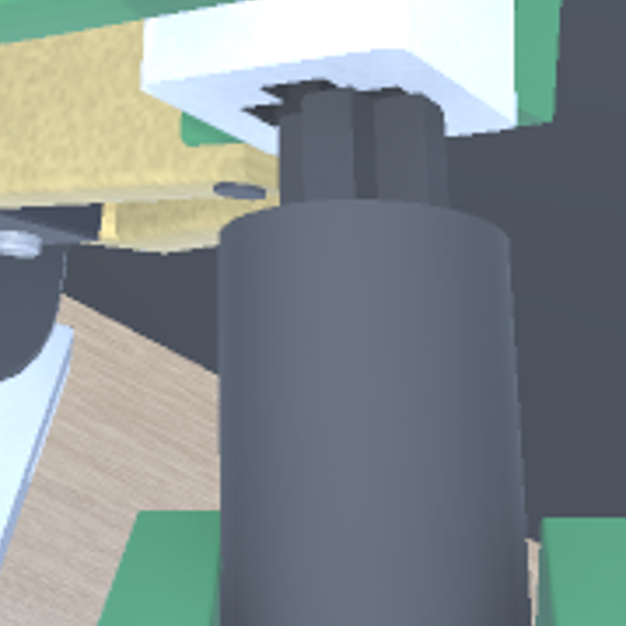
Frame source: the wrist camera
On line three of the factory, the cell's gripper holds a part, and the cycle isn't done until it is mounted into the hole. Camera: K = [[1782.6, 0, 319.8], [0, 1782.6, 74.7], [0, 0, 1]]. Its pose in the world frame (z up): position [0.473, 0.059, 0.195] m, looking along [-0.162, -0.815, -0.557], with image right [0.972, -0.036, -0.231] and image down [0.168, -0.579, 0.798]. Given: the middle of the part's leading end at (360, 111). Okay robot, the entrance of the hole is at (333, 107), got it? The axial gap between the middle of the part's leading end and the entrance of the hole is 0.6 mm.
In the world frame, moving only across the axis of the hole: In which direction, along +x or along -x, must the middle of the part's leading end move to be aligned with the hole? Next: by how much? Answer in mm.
-x, 2 mm
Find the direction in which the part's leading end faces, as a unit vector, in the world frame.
[-0.24, 0.28, -0.93]
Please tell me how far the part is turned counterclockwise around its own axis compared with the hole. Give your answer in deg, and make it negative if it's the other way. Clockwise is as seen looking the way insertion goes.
-2
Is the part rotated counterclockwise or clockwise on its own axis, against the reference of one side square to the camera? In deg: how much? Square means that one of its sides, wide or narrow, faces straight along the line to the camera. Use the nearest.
counterclockwise, 24°
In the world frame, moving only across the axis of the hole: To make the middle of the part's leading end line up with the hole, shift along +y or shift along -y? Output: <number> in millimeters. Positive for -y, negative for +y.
1
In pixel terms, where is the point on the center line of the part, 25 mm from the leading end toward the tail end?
(373, 488)
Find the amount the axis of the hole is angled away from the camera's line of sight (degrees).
73°
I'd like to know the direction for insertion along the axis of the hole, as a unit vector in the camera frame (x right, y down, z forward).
[0.02, -0.95, 0.31]
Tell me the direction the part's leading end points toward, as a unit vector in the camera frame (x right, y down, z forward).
[-0.03, -0.94, 0.33]
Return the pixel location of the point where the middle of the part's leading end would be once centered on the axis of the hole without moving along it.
(333, 115)
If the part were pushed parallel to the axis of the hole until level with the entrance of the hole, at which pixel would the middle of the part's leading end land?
(360, 102)
